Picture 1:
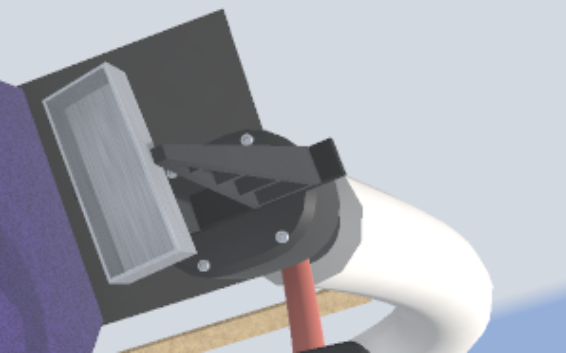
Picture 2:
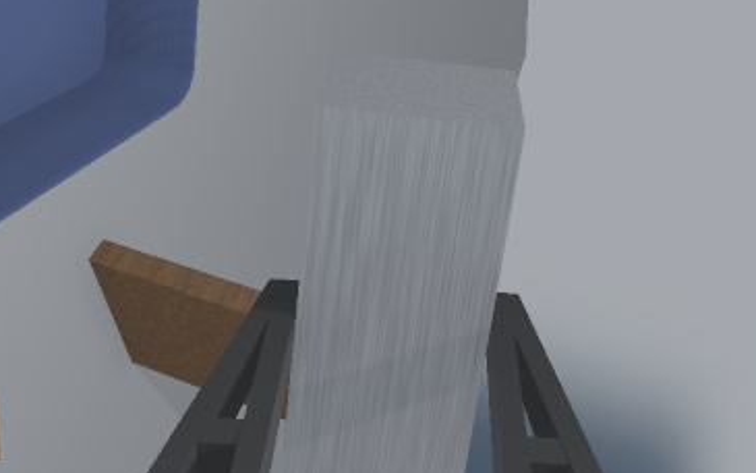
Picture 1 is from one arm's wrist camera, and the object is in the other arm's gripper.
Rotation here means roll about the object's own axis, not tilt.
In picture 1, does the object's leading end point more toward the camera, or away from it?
toward
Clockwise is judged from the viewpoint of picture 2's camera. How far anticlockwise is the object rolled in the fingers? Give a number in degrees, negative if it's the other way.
-3
